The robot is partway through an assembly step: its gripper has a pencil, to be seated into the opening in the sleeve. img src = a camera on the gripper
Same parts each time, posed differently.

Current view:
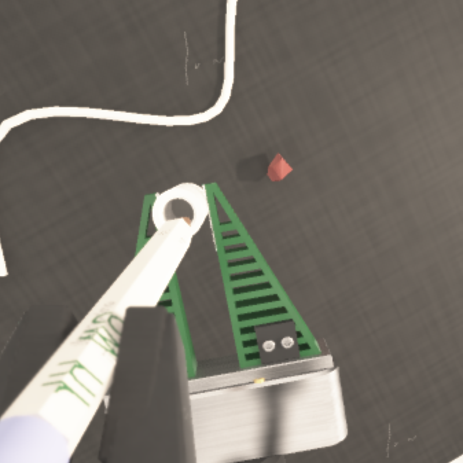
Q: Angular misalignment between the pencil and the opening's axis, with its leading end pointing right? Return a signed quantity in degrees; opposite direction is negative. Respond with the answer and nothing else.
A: 4.0

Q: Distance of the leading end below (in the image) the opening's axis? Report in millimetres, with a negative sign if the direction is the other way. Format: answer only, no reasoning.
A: 0

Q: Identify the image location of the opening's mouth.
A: (177, 214)

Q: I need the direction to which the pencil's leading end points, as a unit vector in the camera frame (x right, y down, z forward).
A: [0.02, -0.34, 0.94]

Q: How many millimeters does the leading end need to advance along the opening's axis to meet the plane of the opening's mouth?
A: Can't tell exactly from nearly end-on: about 6 to 28 mm. A look from the side would settle it.

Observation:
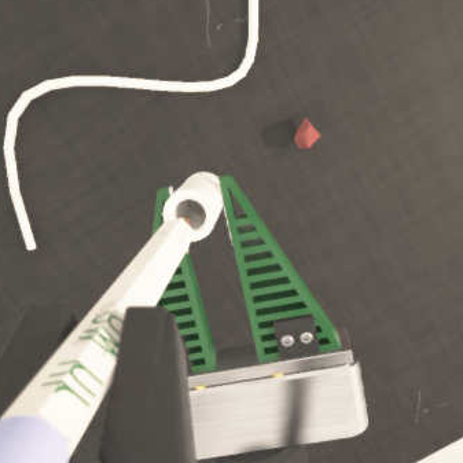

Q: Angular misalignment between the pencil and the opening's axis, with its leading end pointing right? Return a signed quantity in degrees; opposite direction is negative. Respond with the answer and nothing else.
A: 0.0

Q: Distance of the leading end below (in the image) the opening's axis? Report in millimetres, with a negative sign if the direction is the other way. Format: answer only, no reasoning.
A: 0

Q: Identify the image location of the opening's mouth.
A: (189, 216)

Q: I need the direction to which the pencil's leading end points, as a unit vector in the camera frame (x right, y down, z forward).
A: [0.02, -0.34, 0.94]

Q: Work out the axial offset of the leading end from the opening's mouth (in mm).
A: 2 mm

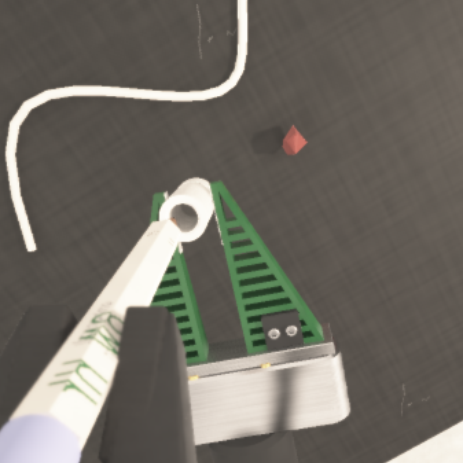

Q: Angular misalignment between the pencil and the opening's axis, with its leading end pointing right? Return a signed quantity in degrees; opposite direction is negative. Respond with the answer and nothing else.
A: -2.1

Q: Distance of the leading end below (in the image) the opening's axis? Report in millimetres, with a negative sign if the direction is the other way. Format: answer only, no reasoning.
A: -5

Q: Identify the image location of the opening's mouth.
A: (182, 218)

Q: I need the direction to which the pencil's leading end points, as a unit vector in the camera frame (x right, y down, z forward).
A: [-0.03, -0.34, 0.94]

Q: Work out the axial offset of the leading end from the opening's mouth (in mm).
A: 20 mm
